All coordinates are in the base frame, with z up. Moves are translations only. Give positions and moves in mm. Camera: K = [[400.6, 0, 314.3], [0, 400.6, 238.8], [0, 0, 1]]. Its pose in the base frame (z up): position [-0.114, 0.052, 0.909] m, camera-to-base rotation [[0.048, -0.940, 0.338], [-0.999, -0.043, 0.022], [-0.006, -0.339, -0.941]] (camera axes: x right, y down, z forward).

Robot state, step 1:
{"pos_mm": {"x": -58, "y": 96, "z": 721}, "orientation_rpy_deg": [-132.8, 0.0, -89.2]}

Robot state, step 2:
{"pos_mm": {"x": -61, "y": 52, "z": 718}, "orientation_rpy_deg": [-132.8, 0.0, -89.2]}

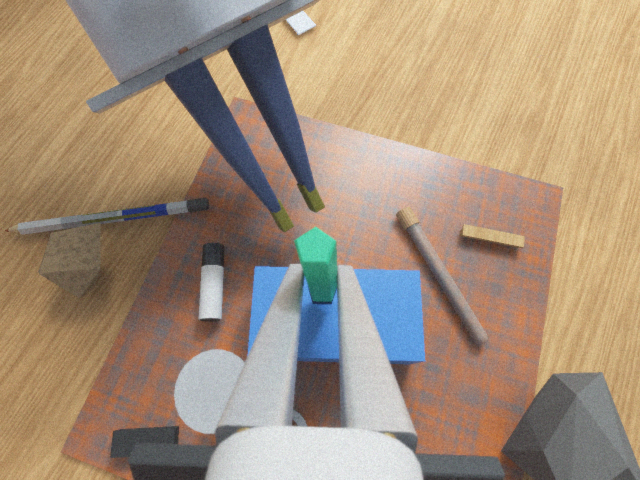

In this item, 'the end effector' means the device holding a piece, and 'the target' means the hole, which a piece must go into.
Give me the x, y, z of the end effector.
{"x": -61, "y": 52, "z": 718}
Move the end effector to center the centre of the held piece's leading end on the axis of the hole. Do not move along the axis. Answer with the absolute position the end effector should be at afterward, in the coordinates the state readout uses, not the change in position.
{"x": -60, "y": 52, "z": 718}
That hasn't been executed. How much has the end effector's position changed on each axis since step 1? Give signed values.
{"x": -3, "y": -44, "z": -3}
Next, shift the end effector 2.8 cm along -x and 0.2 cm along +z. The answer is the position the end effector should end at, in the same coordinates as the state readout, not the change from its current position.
{"x": -89, "y": 52, "z": 720}
